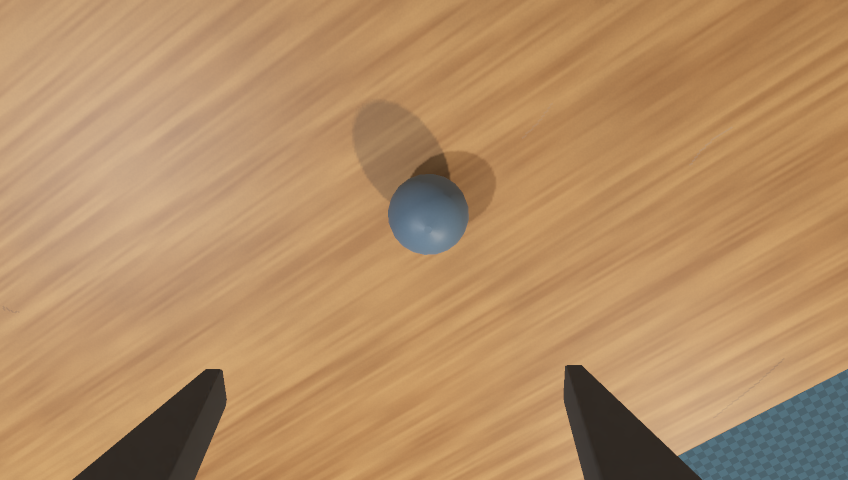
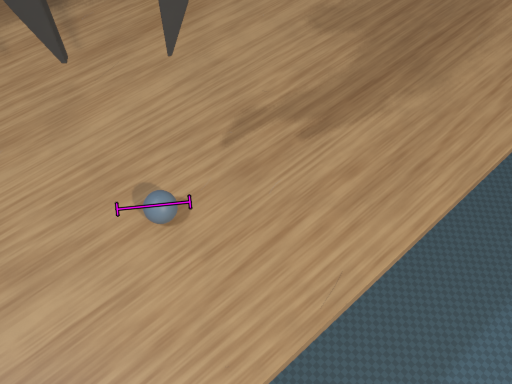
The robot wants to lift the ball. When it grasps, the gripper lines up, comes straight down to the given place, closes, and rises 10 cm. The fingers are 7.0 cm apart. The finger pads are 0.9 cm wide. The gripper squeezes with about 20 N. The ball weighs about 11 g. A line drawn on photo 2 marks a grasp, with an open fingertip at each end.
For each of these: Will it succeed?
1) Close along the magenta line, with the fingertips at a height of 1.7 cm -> Yes.
